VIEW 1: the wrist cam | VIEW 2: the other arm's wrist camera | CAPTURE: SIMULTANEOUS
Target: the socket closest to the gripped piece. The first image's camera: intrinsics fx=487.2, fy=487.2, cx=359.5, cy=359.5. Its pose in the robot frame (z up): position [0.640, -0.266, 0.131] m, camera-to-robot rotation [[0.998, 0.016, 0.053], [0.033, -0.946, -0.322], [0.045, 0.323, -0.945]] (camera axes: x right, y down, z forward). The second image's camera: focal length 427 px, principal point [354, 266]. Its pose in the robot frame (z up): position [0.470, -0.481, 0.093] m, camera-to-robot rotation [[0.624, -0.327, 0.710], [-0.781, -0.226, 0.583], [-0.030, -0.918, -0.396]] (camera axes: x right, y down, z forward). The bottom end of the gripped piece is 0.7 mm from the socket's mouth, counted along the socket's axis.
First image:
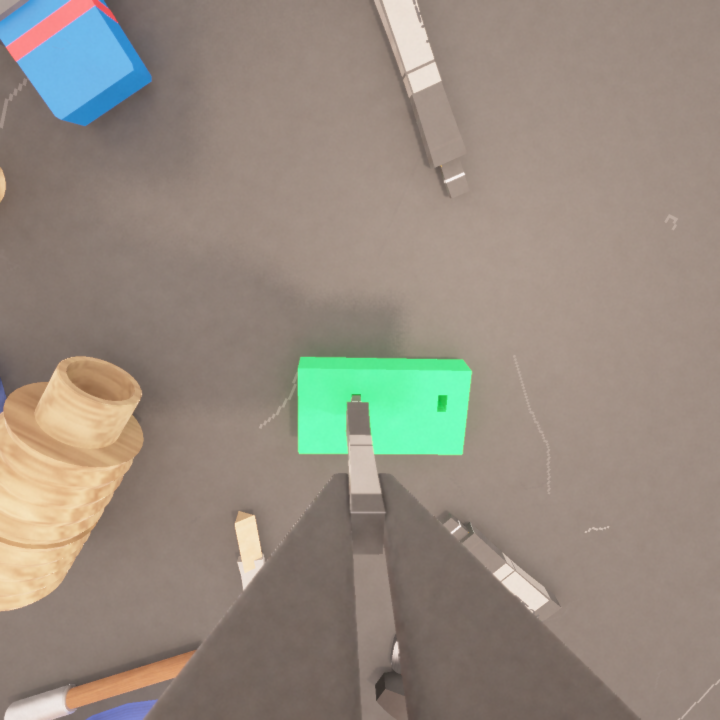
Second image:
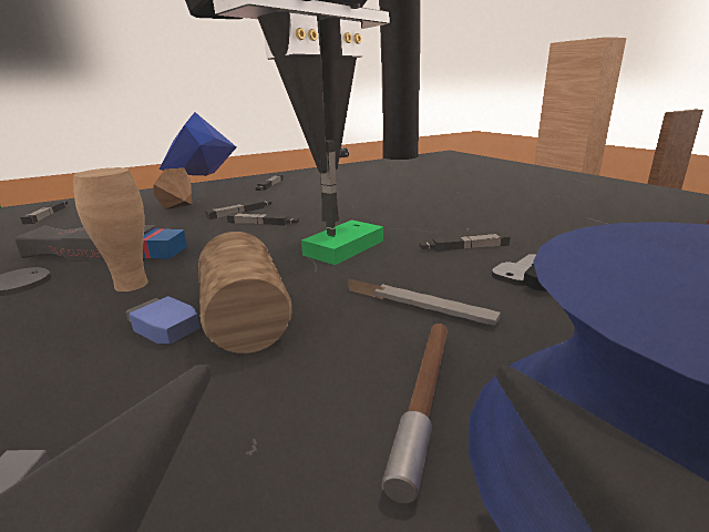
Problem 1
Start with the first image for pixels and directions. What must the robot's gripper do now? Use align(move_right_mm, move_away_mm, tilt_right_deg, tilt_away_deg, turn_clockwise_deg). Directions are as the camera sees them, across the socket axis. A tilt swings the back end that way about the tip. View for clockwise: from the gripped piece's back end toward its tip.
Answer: align(0.0, 0.1, 0, 0, 0)
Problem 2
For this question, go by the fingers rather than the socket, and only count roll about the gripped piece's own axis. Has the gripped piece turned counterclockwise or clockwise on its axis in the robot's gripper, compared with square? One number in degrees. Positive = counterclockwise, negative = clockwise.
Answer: 0
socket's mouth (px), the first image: [355, 402]
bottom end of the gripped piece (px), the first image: [355, 403]
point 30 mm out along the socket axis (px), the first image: [361, 459]
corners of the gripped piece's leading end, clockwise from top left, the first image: [351, 395], [360, 395], [359, 411], [351, 411]
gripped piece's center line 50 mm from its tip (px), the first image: [366, 520]
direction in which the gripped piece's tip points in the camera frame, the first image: [-0.04, -0.32, 0.95]
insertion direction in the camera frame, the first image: [-0.05, -0.32, 0.95]
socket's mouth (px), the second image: [331, 235]
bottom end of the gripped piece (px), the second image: [331, 234]
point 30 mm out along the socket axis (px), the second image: [328, 185]
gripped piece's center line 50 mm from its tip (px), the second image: [326, 147]
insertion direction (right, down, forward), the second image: [0.03, 0.92, 0.40]
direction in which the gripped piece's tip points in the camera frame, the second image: [0.03, 0.92, 0.40]
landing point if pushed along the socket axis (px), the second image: [331, 235]
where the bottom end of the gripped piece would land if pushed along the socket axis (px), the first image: [355, 402]
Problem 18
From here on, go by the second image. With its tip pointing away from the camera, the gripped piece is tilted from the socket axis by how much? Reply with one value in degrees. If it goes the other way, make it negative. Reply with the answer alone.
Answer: 0
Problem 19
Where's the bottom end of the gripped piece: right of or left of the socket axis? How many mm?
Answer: 0 mm
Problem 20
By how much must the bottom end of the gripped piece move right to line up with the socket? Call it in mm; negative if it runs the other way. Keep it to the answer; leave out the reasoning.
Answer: 0
